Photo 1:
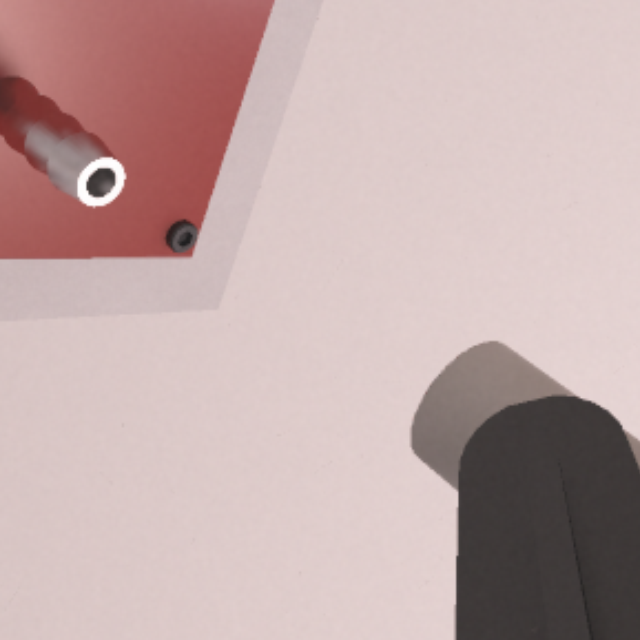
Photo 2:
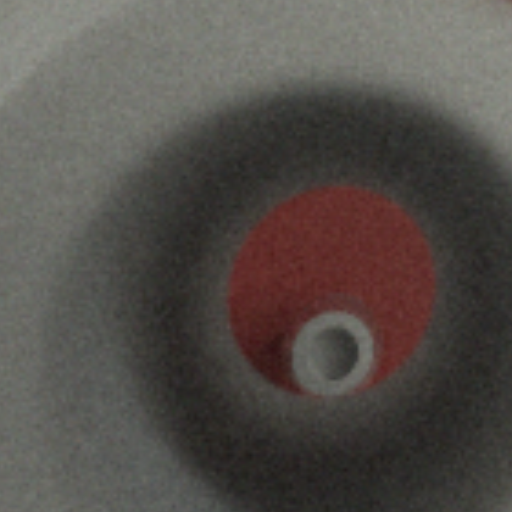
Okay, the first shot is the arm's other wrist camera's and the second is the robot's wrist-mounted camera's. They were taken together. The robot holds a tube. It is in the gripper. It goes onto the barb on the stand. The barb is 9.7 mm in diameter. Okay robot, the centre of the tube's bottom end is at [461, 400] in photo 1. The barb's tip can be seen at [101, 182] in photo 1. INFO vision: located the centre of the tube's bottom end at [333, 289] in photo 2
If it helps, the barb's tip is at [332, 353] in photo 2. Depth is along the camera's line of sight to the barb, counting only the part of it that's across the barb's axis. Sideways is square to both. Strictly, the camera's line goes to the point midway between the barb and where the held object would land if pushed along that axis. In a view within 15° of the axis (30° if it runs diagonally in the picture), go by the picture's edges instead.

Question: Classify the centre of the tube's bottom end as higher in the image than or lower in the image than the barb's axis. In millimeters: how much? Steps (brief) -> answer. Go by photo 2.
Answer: Leading end at [333, 289], barb at [332, 353]
Gap along the axis ≈ 65.5 mm
Pushed straight on, it lands at [337, 273]
Its miss has a component of 79.9 px up in the image
Scale that way ≈ 11.01 px/mm
Offset = 79.9 / 11.01 = 7.3 mm
Answer: Higher, 7.3 mm
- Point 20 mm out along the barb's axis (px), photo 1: [179, 248]
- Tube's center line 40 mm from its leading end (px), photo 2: [320, 334]
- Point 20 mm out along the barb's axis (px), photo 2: [331, 370]
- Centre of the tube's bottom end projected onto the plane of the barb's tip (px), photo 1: [140, 151]

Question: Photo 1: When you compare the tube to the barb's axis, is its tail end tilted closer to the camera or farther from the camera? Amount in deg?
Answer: 0 degrees
